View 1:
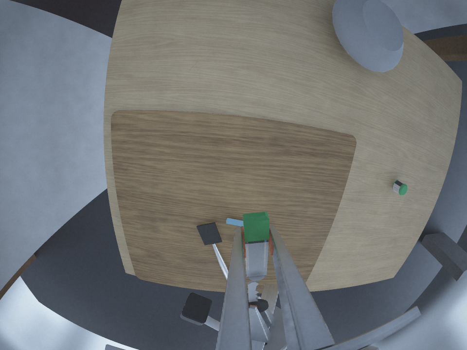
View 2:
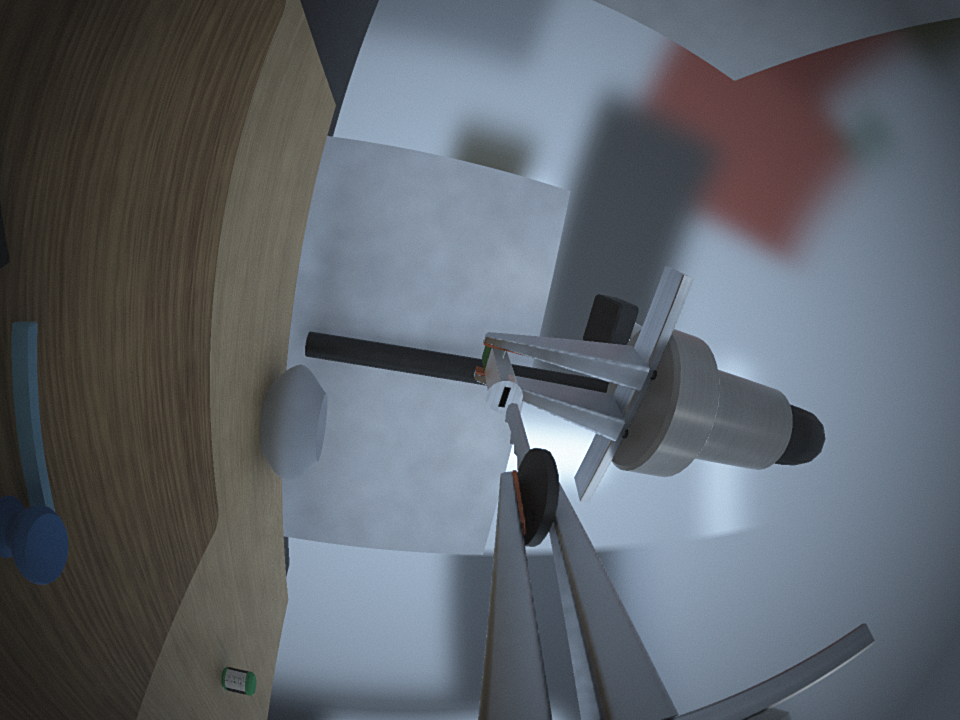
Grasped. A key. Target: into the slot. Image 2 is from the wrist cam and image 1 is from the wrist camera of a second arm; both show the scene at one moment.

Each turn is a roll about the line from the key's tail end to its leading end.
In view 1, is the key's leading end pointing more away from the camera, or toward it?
toward

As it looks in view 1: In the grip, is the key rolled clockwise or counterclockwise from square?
counterclockwise

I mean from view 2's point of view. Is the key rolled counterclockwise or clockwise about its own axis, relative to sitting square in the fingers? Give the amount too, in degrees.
21 degrees clockwise

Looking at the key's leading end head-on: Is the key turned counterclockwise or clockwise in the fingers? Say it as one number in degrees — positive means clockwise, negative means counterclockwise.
-21

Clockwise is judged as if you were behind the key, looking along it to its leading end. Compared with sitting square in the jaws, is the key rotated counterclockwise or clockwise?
clockwise
